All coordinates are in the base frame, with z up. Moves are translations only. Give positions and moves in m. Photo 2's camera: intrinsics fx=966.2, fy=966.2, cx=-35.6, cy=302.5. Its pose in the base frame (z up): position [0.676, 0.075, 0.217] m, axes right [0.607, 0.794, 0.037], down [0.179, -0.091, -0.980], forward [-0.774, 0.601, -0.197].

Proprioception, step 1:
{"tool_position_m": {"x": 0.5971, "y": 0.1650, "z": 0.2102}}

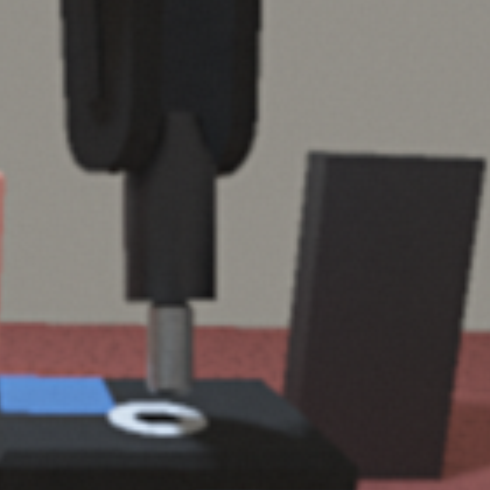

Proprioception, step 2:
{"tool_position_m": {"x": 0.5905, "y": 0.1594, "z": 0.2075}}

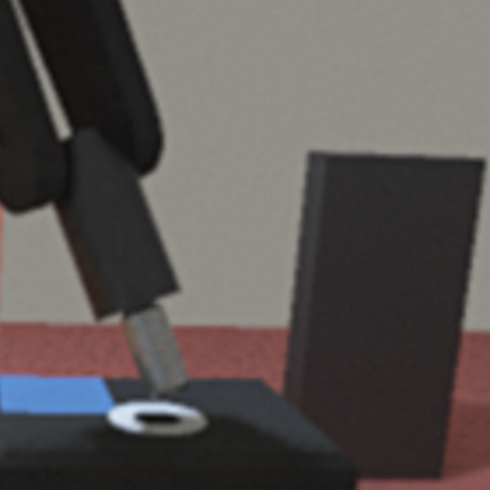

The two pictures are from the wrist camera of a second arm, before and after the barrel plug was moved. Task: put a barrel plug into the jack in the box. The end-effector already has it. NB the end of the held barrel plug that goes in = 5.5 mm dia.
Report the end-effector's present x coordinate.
0.5905 m
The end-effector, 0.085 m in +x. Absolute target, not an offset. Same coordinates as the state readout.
{"x": 0.6755, "y": 0.1594, "z": 0.2075}
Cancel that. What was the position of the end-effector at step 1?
{"x": 0.5971, "y": 0.1650, "z": 0.2102}
